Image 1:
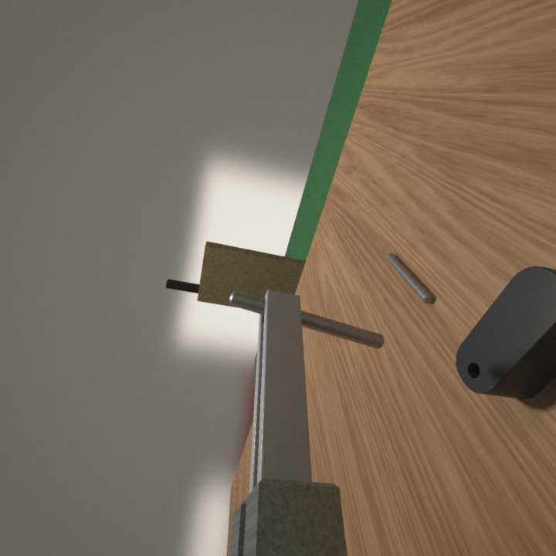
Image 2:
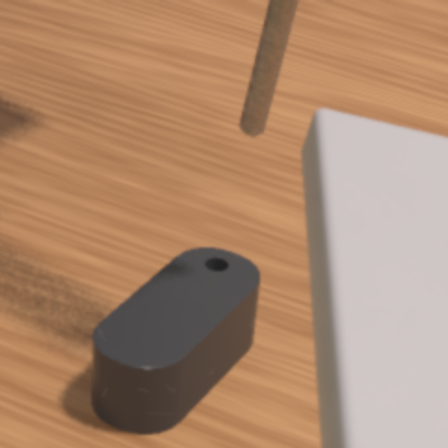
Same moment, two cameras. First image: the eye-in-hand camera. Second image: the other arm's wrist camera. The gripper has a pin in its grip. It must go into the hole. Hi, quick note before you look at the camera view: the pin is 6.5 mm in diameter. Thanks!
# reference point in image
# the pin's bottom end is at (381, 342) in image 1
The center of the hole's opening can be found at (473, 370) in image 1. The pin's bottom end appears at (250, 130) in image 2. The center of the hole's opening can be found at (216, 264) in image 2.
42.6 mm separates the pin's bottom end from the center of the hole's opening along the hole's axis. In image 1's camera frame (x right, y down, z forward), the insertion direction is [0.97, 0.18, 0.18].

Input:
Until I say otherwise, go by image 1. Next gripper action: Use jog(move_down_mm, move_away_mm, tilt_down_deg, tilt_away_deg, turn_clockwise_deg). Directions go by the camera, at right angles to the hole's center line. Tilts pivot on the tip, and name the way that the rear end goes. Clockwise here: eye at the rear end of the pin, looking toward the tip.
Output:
jog(6.0, -4.0, 8, -5, 0)
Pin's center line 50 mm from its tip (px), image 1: (270, 309)
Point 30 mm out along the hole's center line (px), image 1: (412, 361)
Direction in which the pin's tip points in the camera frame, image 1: [0.95, 0.29, 0.06]
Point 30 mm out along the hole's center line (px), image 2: (225, 165)
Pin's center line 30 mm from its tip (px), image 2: (278, 20)
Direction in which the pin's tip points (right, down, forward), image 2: [-0.21, 0.66, 0.72]
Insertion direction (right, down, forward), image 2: [-0.08, 0.75, 0.66]
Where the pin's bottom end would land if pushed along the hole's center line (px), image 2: (236, 276)
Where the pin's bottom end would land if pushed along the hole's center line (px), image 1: (467, 355)
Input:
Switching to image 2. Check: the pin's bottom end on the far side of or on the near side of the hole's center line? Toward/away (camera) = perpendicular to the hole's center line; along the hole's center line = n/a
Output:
Near side
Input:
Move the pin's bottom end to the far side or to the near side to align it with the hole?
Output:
Far side
